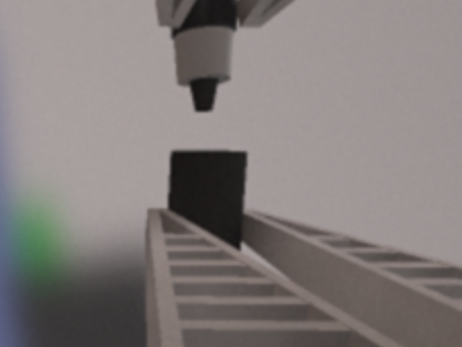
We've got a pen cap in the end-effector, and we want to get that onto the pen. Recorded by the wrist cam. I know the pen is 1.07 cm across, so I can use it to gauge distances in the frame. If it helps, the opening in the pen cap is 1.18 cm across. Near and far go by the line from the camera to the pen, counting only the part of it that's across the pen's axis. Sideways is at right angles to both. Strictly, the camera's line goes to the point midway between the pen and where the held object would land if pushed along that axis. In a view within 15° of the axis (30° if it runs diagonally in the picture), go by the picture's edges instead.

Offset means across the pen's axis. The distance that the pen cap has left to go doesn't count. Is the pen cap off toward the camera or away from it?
away
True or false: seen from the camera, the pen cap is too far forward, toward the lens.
False
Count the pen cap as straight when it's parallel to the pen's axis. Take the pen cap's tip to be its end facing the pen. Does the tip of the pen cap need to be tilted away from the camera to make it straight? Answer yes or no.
yes
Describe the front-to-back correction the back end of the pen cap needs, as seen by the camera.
Leaning toward the camera
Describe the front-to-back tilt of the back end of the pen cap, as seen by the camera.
Leaning away from the camera
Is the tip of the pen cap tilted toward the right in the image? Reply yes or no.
yes
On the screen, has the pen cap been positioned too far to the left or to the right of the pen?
It has been positioned too far to the right.
